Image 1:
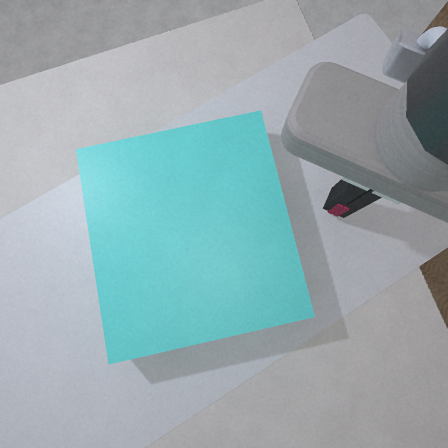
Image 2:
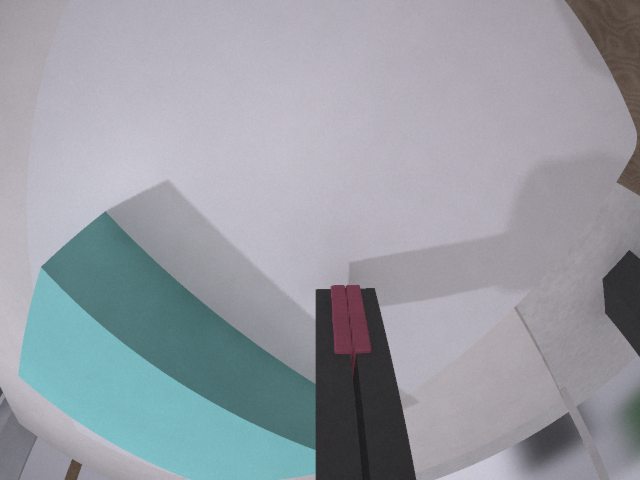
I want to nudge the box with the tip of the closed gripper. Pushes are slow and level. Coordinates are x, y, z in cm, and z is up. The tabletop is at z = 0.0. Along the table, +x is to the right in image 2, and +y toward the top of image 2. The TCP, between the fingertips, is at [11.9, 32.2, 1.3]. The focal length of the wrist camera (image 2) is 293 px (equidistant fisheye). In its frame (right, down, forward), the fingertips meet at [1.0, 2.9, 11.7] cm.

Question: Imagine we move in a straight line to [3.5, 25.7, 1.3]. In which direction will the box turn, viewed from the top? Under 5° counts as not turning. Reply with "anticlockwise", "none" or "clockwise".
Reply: none

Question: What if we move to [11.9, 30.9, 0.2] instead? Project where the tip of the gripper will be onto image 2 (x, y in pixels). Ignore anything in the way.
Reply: [340, 314]
